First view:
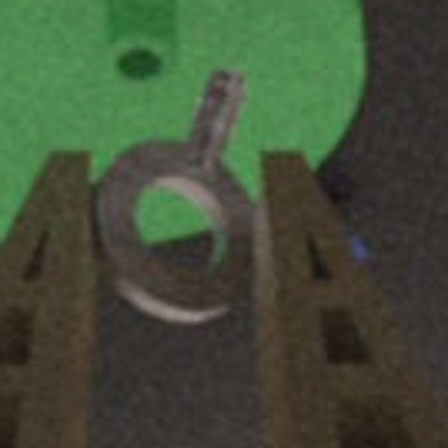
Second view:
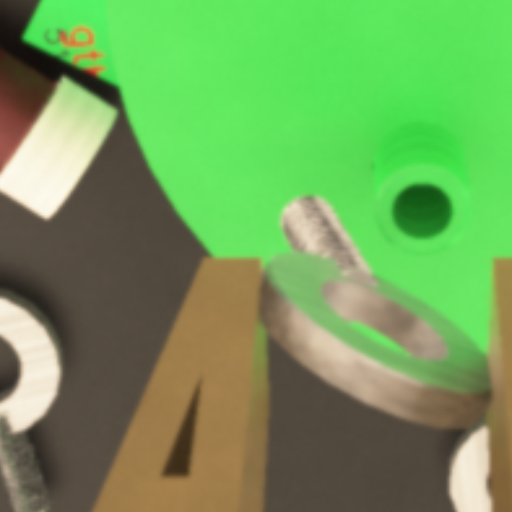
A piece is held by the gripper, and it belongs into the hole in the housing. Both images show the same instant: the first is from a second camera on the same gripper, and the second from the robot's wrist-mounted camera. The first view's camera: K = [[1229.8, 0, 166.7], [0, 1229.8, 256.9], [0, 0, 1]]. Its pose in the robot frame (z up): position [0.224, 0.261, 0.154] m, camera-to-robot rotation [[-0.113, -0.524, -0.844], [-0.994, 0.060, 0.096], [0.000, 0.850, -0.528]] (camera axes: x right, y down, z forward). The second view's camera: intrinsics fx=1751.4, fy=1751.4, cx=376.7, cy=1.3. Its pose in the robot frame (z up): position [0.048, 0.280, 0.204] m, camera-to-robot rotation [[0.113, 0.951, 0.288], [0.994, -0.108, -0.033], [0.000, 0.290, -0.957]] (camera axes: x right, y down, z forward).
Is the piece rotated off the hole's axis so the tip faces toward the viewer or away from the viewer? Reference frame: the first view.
Away
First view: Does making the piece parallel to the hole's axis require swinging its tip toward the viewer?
Yes
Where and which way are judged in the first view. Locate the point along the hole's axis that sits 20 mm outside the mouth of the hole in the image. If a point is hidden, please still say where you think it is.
(137, 203)
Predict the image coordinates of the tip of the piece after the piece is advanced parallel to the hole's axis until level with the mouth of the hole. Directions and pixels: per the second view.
(307, 209)
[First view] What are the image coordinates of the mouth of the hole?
(139, 64)
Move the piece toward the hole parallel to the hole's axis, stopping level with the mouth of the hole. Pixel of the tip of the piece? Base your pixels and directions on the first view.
(227, 66)
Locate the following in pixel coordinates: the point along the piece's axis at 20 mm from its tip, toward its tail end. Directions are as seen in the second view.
(367, 322)
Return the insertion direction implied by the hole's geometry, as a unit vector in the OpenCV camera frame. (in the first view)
[0.00, -0.85, 0.53]
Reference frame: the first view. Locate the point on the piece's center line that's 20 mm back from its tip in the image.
(181, 212)
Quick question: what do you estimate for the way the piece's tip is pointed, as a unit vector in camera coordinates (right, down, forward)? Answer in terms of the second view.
[-0.28, -0.30, 0.91]
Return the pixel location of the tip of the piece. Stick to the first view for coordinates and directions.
(228, 80)
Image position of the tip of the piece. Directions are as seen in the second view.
(306, 218)
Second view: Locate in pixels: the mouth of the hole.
(422, 211)
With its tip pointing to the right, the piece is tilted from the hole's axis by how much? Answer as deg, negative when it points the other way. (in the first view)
16
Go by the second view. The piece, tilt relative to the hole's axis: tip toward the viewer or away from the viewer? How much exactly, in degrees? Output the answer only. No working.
1 degree toward
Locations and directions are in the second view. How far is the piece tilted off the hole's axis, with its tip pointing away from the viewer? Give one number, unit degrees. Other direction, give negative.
-1
